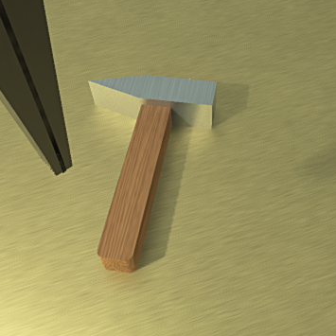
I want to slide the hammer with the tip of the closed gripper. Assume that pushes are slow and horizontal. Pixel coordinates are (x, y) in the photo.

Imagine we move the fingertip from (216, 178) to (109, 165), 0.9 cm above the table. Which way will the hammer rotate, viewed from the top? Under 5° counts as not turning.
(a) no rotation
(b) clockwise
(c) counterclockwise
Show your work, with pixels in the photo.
In the photo, it goes mostly left.
The center of mass is at (162, 106). Projected to the push's height, it's at (162, 111).
The push's line passes below the center of mass.
Pushing left, below the center of mass, turns it clockwise.
Answer: b
